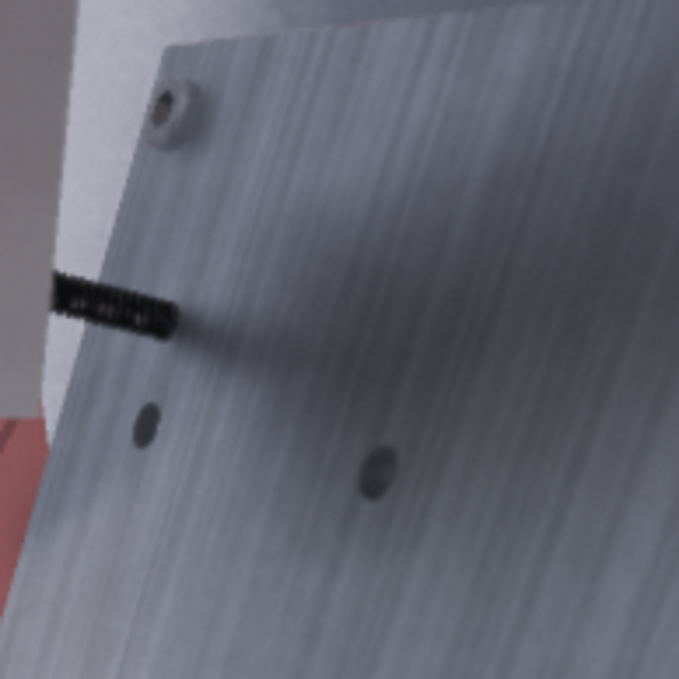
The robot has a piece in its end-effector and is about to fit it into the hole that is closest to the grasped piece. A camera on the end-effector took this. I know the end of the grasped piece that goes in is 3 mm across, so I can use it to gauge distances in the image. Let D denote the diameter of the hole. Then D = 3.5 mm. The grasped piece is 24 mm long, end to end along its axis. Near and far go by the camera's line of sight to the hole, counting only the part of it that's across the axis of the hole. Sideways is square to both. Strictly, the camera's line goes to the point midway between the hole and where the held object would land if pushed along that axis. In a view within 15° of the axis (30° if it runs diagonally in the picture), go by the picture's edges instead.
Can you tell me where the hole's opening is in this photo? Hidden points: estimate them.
[146, 425]
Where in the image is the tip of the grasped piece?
[170, 322]
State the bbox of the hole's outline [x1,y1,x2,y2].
[132, 401, 160, 449]
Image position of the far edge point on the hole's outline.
[135, 421]
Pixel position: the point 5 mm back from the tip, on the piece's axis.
[109, 306]
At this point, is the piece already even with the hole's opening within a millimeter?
Yes
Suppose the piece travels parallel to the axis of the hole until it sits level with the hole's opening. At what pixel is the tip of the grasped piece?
[174, 323]
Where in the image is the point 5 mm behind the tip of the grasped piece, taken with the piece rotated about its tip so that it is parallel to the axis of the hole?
[114, 302]
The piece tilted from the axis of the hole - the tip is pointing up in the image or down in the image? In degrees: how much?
Up, 4°
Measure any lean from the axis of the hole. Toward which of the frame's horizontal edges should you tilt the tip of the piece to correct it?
Toward the bottom edge
